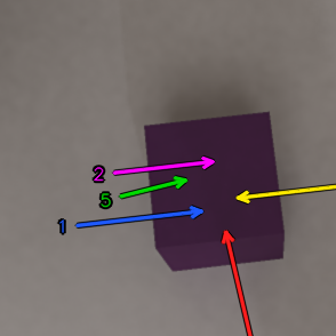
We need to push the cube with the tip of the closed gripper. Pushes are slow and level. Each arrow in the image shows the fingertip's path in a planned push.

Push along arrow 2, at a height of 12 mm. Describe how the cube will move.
It slides, and turns clockwise by about 45° (seen from above).
